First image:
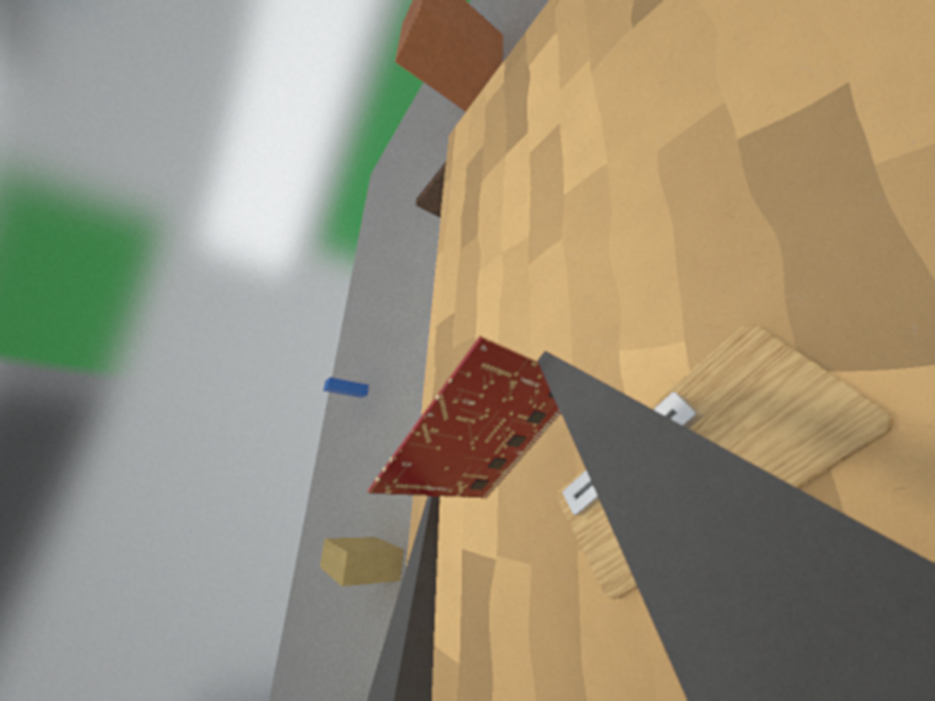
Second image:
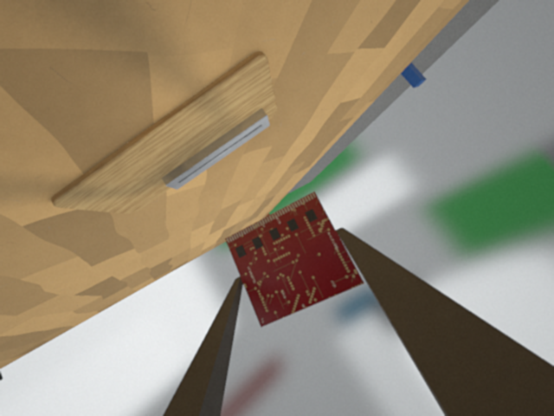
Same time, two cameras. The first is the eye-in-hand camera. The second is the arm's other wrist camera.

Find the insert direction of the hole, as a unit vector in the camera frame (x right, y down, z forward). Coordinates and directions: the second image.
[-0.55, -0.82, 0.15]
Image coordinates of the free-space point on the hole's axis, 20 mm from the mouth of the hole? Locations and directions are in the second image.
x=234, y=176
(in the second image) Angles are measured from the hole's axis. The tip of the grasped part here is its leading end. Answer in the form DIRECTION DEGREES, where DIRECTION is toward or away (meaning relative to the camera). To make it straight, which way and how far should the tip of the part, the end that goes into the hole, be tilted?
toward 4
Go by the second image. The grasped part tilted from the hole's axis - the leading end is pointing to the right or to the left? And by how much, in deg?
8° right
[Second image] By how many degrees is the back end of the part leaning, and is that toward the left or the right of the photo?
8°, toward the left.
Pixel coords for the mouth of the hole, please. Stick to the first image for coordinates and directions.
x=620, y=458
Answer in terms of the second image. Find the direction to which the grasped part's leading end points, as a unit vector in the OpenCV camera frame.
[-0.42, -0.88, 0.22]
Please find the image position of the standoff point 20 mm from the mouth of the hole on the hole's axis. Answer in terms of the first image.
x=595, y=454
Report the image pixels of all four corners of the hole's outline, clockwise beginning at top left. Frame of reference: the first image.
x=574, y=494, x=670, y=411, x=673, y=414, x=576, y=498
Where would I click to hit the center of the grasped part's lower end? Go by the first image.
x=533, y=444
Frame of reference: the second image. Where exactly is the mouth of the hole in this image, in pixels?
x=219, y=154
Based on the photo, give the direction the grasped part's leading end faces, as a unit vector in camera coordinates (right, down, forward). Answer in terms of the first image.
[0.73, 0.29, 0.62]
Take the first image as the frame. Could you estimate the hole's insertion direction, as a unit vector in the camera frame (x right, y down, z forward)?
[0.82, 0.24, 0.51]
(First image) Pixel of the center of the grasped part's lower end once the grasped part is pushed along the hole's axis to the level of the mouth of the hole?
x=608, y=455
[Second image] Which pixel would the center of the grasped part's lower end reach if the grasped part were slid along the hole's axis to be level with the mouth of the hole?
x=227, y=153
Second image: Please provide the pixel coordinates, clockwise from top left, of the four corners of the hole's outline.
x=179, y=182, x=260, y=125, x=260, y=127, x=180, y=182
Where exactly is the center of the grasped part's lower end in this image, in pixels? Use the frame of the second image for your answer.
x=268, y=216
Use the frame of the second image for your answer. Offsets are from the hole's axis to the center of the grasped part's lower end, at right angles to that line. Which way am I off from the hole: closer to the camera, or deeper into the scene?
Deeper into the scene.
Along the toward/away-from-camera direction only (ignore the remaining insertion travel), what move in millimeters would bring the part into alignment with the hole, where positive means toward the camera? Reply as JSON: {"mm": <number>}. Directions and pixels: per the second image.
{"mm": 4.6}
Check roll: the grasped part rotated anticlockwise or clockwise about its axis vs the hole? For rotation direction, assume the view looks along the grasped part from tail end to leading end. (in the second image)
anticlockwise
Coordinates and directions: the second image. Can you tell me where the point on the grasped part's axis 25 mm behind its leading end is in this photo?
x=283, y=248
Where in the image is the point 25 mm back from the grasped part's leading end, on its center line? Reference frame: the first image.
x=496, y=436
